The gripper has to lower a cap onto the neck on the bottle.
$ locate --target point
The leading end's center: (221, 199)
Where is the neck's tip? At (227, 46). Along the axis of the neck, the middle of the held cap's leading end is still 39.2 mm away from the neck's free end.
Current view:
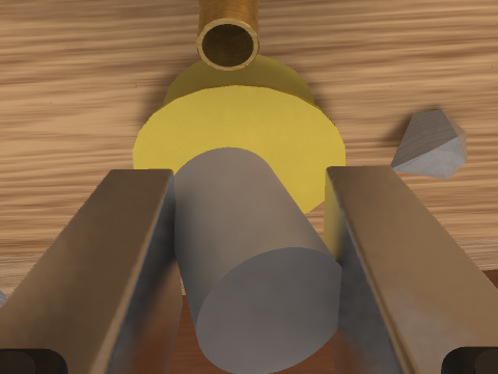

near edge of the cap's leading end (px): (217, 147)
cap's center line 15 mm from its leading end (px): (250, 260)
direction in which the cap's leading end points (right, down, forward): [-0.27, -0.39, 0.88]
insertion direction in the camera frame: [0.01, -0.69, 0.73]
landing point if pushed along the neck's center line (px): (226, 50)
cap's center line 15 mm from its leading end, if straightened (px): (218, 289)
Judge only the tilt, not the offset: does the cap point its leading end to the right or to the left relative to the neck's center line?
left
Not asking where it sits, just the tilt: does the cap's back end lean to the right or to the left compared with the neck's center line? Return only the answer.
right
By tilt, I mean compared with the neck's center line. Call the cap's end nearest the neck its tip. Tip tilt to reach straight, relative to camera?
20° toward the camera.
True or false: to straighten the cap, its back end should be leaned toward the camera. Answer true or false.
false
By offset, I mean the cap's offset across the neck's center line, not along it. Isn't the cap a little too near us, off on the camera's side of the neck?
No
